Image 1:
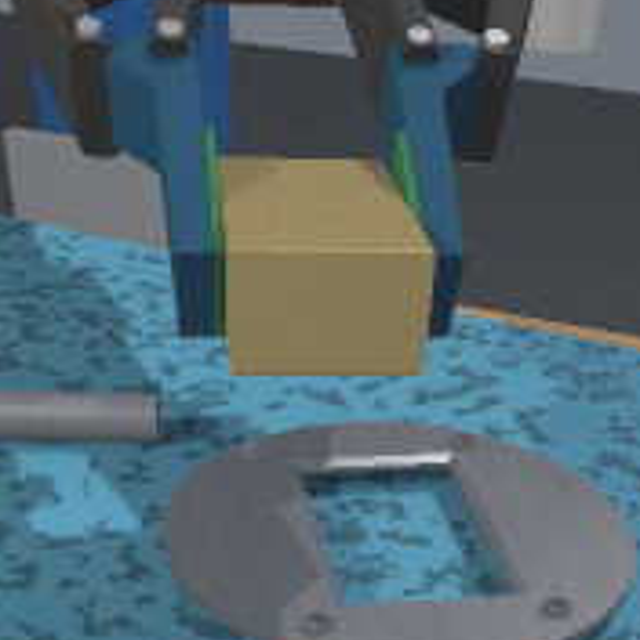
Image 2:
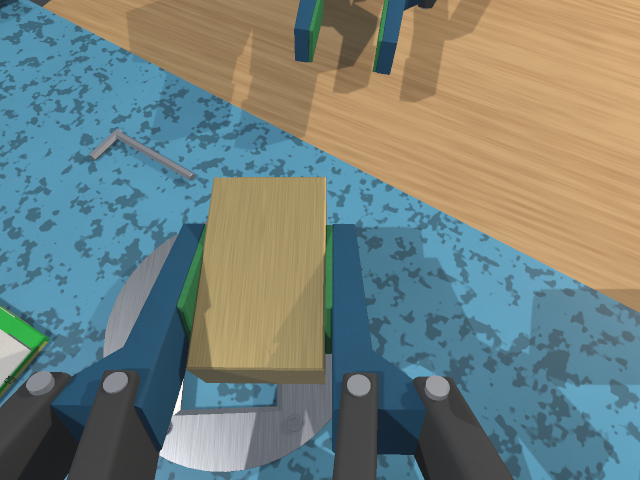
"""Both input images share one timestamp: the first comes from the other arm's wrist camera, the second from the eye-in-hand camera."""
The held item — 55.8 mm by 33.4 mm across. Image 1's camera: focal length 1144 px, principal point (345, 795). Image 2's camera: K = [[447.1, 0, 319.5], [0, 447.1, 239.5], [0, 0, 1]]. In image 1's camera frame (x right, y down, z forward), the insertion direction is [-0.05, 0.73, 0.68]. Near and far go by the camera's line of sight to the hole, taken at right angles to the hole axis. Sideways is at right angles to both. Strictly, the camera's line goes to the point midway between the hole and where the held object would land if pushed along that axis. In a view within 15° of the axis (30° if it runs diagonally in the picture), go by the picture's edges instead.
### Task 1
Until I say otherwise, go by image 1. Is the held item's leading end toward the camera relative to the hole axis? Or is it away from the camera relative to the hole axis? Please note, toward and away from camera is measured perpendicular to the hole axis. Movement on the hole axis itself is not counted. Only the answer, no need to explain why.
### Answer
Toward

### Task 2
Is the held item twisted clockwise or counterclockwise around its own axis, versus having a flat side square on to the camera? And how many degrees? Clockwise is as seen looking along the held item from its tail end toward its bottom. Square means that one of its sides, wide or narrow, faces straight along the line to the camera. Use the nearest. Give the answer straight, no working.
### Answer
6.8° counterclockwise

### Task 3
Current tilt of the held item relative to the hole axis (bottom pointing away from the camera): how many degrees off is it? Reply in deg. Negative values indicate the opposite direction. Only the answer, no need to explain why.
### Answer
-0.6

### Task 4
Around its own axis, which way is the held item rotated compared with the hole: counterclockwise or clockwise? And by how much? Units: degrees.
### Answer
2.9° clockwise
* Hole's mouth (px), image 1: (401, 521)
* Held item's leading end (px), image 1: (311, 317)
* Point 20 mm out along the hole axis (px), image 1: (408, 435)
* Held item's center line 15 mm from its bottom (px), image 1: (313, 234)
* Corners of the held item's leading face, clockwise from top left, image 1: (218, 269), (373, 270), (420, 375), (234, 376)
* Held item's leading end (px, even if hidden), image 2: (272, 290)
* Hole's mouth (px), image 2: (232, 330)
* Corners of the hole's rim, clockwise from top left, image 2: (194, 265), (277, 261), (276, 405), (179, 409)
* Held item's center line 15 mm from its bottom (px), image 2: (265, 271)
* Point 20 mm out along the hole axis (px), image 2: (221, 314)
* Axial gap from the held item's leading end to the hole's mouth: 44 mm
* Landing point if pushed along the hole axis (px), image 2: (284, 330)
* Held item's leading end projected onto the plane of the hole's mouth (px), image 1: (306, 524)

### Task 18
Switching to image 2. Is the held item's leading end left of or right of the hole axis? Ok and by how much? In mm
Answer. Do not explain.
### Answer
18 mm right

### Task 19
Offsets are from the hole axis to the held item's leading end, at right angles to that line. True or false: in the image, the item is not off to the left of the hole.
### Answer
True

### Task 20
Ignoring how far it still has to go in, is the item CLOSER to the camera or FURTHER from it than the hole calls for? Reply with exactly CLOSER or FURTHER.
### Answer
CLOSER
